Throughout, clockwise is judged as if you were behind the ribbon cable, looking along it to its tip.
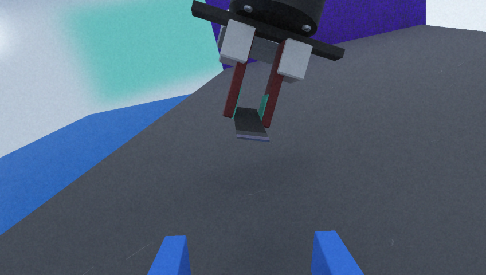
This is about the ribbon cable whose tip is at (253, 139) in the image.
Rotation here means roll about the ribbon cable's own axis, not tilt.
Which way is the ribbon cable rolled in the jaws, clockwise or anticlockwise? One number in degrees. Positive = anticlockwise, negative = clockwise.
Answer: -9
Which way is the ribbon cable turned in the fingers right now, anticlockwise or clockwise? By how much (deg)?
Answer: Clockwise, 9°
